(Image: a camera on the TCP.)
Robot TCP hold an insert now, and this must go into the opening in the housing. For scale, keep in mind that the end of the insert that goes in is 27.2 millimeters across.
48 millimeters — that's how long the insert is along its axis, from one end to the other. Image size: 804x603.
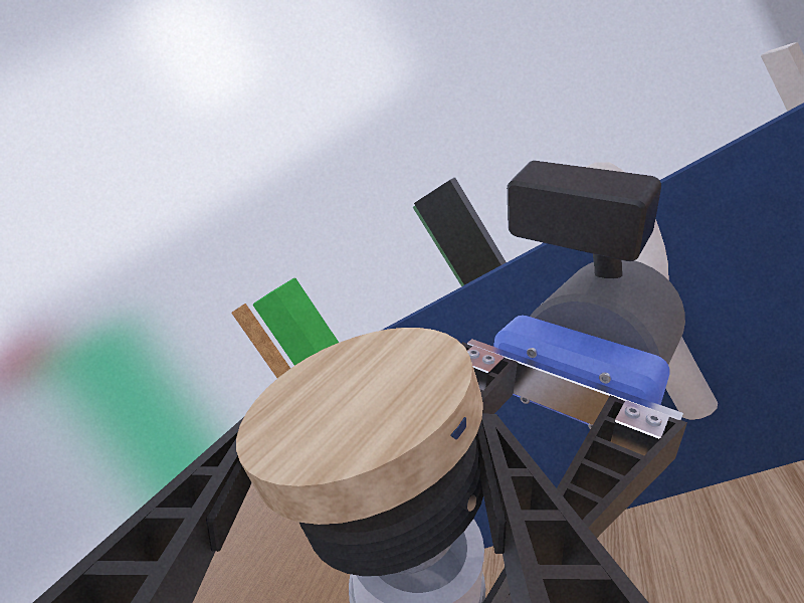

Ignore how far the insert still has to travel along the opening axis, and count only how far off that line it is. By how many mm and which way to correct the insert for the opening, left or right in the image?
1.4 mm right

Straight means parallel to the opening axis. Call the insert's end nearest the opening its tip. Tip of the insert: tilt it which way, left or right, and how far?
17° to the left

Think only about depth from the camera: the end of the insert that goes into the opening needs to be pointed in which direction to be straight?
Away from the camera
